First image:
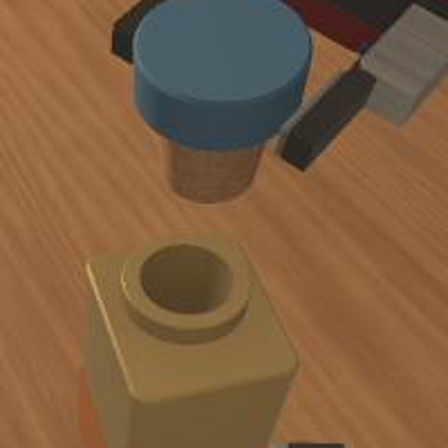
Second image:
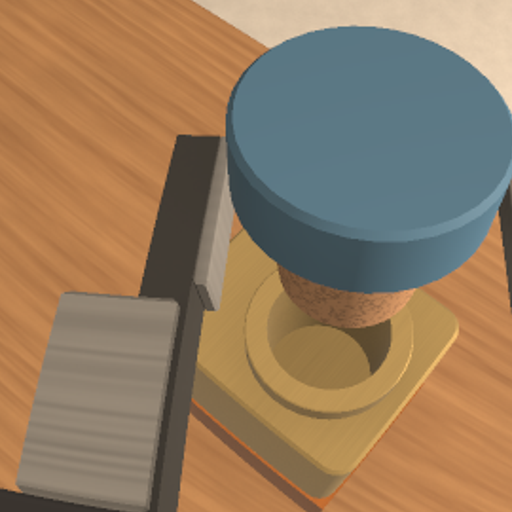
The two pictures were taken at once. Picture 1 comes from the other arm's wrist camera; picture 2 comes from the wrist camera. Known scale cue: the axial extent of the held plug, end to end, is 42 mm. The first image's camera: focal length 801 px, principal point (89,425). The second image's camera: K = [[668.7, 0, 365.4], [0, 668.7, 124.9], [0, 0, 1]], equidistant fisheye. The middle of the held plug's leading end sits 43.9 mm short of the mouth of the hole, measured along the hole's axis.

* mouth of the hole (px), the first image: (186,278)
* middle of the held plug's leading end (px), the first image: (208,167)
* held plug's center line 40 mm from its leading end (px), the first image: (221,46)
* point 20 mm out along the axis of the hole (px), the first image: (194,234)
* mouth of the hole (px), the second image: (329,329)
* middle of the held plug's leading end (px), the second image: (348,265)
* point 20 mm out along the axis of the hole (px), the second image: (337,300)
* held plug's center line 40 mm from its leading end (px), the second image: (374,121)
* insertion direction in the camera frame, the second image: [-0.13, 0.60, 0.79]
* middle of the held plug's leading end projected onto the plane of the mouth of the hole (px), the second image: (329,338)
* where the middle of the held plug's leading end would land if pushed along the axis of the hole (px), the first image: (190,274)
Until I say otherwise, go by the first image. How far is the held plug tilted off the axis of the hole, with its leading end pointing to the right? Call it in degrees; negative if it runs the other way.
+2
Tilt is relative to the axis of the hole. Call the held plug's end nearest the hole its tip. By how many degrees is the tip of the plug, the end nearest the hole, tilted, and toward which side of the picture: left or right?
2° to the right
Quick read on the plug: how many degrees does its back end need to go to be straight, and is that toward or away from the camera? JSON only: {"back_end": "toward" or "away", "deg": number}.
{"back_end": "away", "deg": 6}
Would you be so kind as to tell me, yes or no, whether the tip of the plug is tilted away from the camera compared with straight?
Yes
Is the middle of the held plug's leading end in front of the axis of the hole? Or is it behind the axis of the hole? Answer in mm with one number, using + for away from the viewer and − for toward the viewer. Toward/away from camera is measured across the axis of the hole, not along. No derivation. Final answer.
+2.1
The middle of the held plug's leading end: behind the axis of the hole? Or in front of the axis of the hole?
behind
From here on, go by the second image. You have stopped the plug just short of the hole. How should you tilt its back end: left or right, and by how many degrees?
Right, 2°
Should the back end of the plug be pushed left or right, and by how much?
Right, 2°
